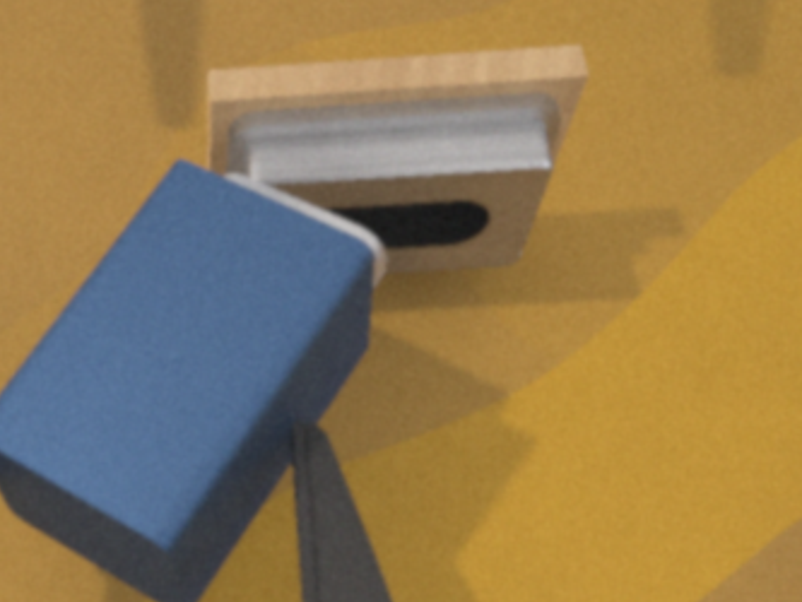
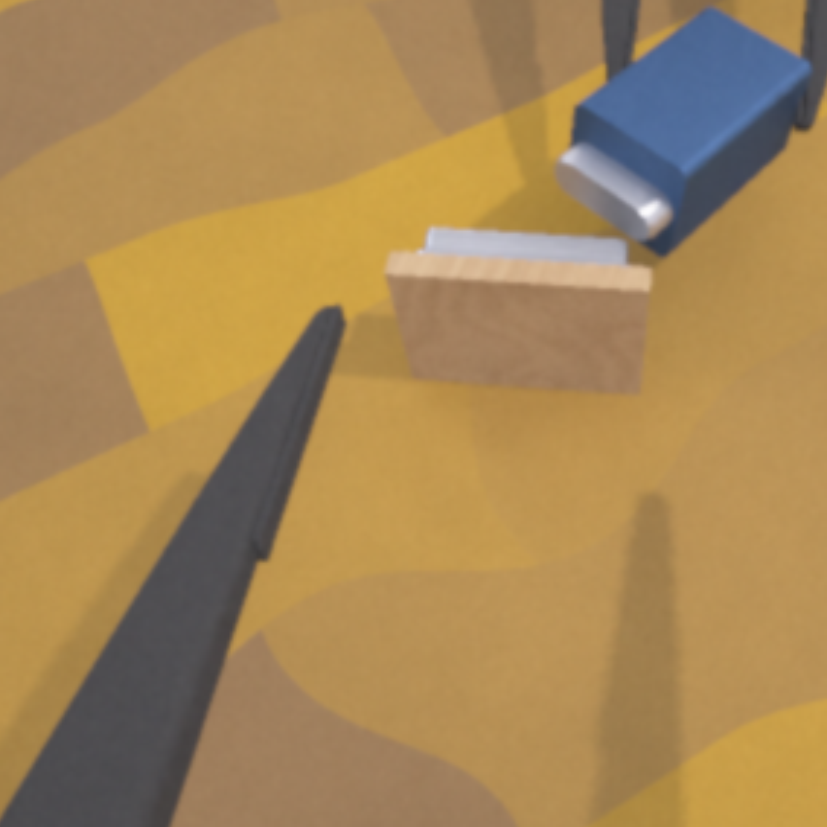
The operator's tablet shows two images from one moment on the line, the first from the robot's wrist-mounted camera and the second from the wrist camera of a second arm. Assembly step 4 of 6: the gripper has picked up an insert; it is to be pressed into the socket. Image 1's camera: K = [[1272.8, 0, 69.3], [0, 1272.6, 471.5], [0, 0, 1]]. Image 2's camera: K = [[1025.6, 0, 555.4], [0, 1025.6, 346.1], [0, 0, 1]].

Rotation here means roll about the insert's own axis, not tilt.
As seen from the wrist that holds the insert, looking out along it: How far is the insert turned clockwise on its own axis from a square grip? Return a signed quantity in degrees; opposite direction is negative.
-5.9

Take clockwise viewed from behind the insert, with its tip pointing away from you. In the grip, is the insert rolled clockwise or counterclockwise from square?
Counterclockwise

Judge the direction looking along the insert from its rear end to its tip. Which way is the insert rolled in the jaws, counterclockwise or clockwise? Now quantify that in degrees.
Counterclockwise, 5.9 degrees

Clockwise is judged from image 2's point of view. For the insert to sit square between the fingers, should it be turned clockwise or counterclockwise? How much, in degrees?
Counterclockwise, 5.9 degrees
